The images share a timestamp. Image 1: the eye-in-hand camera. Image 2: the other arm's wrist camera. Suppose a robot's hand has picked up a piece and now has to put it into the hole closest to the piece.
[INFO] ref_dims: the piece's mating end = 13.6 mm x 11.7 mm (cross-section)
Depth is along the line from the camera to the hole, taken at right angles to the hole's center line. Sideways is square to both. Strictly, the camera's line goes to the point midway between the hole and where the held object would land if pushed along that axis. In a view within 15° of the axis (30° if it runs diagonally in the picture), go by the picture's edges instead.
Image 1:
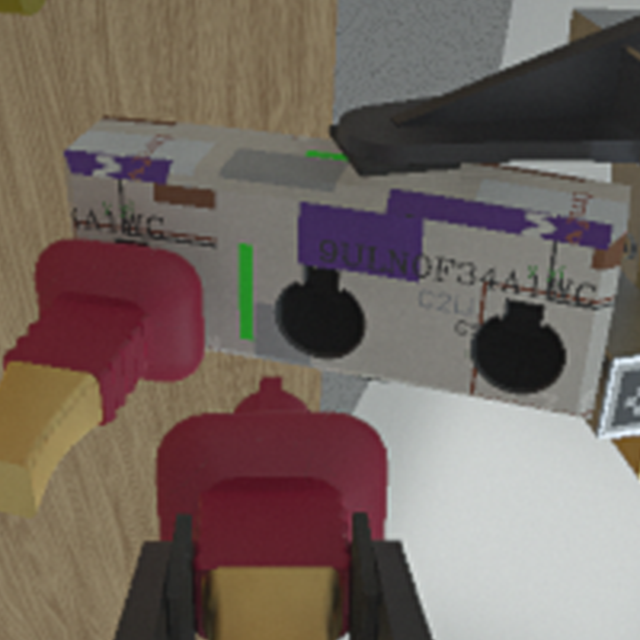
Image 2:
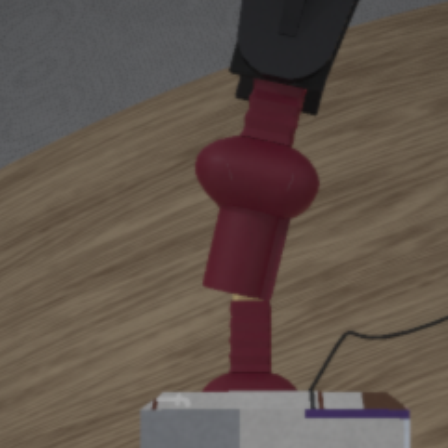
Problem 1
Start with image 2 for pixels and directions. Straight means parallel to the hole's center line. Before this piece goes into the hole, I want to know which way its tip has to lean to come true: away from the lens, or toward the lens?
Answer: Toward the lens
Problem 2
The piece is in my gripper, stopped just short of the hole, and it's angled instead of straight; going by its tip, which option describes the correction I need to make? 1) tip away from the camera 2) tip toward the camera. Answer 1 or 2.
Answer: 2
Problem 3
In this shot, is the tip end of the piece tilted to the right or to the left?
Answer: It's tilted to the left.
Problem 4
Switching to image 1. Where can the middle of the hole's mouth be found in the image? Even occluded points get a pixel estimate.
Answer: (319,319)
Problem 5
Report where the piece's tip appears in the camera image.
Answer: (271,426)
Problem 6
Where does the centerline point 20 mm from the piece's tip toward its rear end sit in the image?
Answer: (272,492)
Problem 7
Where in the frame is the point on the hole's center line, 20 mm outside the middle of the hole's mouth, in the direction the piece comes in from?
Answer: (281,391)
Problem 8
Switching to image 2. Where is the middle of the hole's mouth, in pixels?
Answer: (245,420)
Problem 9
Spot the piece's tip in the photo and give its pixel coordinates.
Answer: (231,292)
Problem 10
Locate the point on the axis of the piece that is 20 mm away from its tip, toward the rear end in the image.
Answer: (255,191)
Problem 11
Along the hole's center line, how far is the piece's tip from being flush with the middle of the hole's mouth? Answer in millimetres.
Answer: 25 mm
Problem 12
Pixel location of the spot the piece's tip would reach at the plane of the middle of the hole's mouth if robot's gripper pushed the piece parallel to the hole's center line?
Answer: (230,420)
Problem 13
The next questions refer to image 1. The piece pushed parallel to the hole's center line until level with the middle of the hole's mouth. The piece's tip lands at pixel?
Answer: (320,334)
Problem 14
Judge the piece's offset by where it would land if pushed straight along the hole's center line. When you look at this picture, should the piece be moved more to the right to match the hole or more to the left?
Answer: left
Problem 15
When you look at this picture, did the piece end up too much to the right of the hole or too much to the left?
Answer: right
